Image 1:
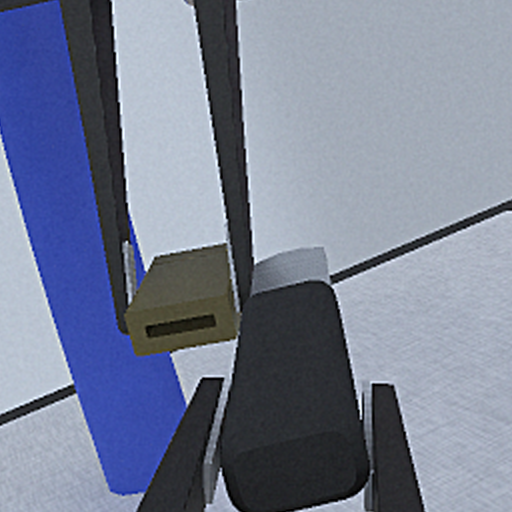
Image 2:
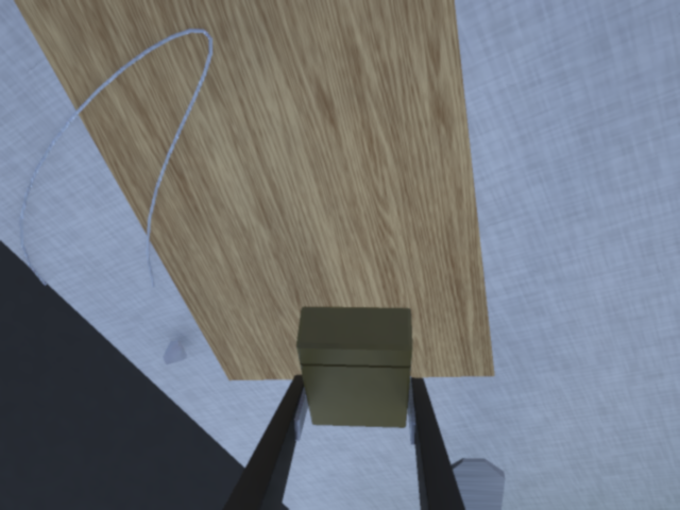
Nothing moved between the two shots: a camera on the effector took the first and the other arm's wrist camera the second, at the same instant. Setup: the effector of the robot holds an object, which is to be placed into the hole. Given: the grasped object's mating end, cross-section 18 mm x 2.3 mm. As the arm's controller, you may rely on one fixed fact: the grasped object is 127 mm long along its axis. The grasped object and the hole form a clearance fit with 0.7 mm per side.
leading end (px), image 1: (290, 252)
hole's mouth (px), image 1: (180, 326)
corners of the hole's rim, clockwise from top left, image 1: (144, 326), (213, 313), (217, 326), (147, 338)
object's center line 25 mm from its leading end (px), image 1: (290, 276)
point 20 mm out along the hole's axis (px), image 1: (167, 361)
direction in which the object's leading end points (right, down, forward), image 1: [0.02, -0.10, 1.00]
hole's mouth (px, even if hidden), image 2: (359, 406)
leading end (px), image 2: (473, 460)
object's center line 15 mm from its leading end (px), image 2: (472, 486)
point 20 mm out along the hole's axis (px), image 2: (360, 434)
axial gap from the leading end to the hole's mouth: 1.1 mm
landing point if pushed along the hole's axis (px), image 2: (474, 458)
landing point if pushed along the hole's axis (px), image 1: (290, 251)

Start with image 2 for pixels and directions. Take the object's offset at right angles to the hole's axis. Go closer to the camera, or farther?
Farther.

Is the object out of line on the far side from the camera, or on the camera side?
On the camera side, 10.1 mm.

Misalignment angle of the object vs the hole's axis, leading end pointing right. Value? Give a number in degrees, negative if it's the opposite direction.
-6

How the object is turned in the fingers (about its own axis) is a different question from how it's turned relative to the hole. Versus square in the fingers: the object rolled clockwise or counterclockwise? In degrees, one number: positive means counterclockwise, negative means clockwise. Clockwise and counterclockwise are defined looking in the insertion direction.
15

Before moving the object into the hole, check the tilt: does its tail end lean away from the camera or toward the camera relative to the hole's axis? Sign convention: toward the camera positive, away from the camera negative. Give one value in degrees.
6

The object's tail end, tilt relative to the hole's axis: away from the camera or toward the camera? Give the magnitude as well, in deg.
6° toward

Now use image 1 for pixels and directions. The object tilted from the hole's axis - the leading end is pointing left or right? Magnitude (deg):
1° left

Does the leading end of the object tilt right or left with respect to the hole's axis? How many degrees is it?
1° left
